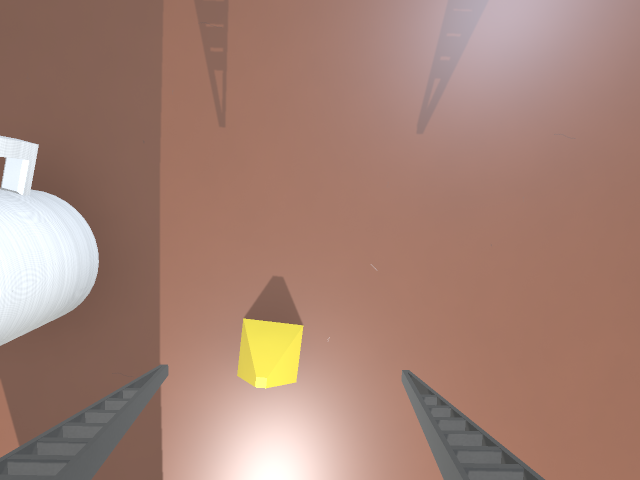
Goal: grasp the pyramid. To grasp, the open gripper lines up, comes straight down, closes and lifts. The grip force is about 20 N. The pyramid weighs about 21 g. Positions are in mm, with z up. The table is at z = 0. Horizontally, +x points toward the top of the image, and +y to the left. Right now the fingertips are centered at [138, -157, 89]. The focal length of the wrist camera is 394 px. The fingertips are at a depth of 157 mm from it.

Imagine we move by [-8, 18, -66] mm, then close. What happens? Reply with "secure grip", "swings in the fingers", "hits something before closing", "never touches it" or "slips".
never touches it

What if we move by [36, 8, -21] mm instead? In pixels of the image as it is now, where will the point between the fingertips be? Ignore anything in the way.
[269, 273]

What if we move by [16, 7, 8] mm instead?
[263, 342]

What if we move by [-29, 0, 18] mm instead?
[282, 471]
